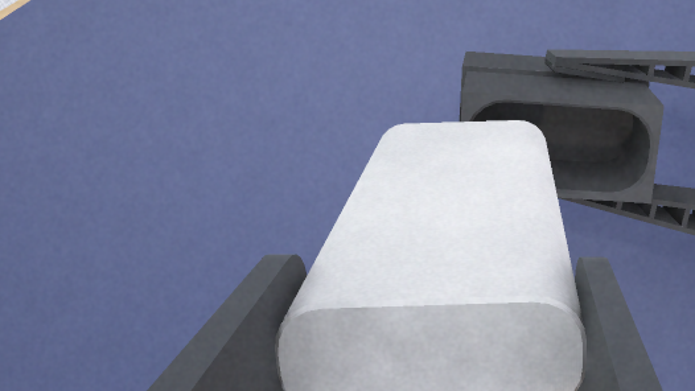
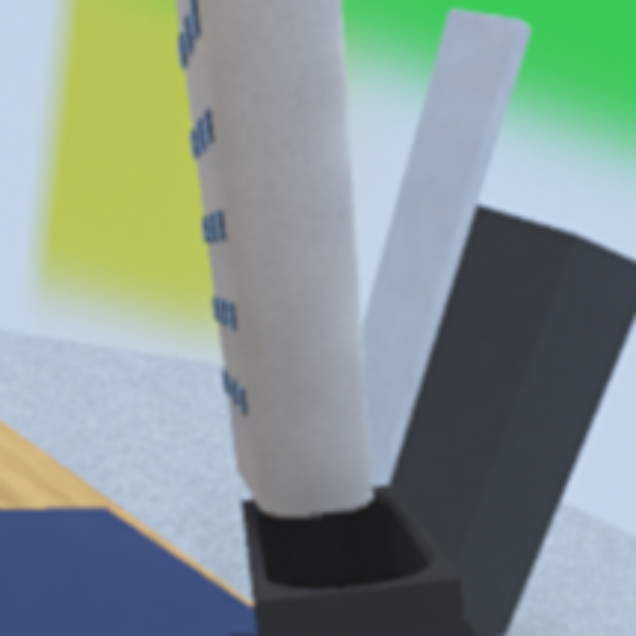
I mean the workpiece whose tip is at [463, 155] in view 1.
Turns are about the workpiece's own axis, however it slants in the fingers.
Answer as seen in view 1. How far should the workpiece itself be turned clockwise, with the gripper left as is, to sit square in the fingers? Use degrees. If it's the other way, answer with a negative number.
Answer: 2.6
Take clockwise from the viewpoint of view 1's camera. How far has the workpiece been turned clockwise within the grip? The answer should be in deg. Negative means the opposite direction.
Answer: -2.6
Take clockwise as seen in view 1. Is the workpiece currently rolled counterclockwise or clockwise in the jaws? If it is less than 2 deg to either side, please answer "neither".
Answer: Counterclockwise
